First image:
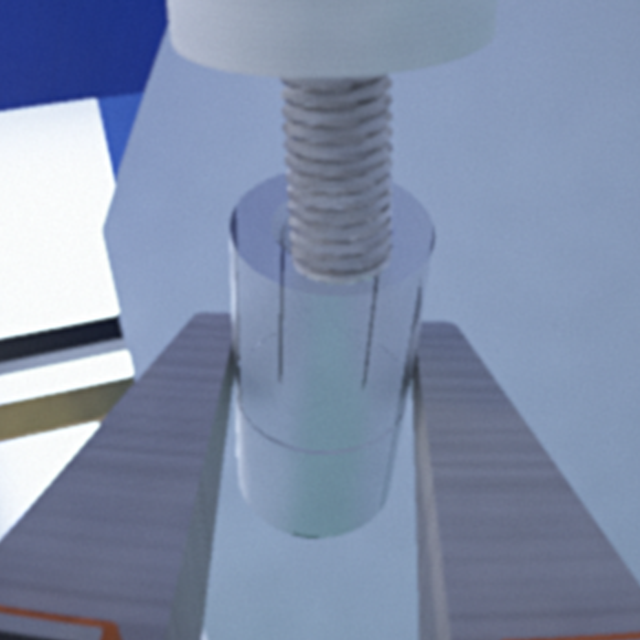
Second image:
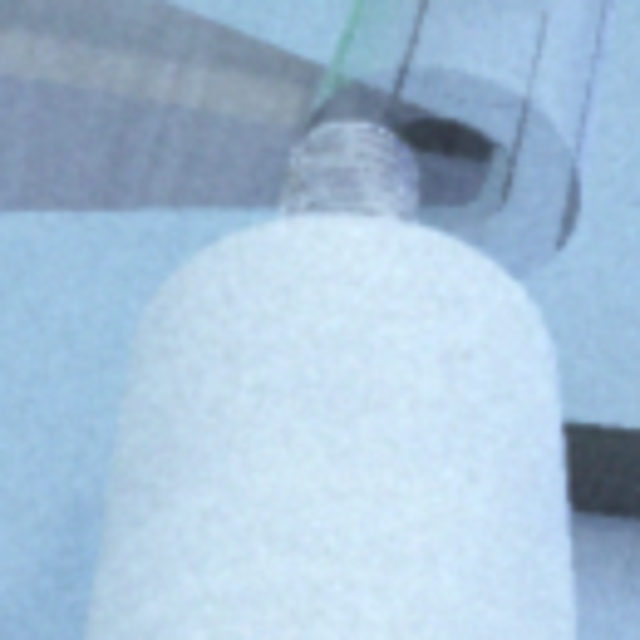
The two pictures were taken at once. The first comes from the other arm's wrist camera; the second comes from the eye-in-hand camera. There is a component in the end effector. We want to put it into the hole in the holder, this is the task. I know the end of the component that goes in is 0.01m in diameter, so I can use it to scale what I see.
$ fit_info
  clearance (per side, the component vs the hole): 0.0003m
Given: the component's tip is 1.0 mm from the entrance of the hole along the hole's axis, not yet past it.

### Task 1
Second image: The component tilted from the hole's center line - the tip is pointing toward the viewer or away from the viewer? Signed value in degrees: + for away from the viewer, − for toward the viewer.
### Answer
+5
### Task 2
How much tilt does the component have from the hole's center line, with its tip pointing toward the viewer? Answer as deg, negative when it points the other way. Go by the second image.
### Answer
-5
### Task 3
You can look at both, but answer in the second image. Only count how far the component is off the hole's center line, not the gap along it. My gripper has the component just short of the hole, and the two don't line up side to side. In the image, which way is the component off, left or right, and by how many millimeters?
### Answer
Left, 6 mm
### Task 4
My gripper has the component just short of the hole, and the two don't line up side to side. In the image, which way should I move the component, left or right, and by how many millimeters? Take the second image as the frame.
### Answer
Right, 6 mm
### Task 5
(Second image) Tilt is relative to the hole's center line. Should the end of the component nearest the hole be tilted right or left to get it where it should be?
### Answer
right
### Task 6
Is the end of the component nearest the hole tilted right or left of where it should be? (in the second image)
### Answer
left
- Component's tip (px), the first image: (342, 258)
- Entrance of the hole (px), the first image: (332, 225)
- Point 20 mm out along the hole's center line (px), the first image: (344, 51)
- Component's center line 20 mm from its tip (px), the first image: (335, 60)
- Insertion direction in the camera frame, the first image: [-0.05, 0.80, 0.60]
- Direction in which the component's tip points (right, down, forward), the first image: [0.04, 0.89, 0.46]
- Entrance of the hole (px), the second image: (438, 184)
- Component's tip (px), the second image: (351, 172)
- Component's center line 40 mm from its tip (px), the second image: (334, 579)
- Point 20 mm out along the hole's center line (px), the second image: (387, 369)
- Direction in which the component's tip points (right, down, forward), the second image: [0.03, -0.70, 0.71]
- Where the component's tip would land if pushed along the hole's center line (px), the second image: (354, 164)
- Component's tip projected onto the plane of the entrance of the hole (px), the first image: (341, 266)
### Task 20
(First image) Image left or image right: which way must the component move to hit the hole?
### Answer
Image left
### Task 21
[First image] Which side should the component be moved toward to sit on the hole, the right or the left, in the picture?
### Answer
left
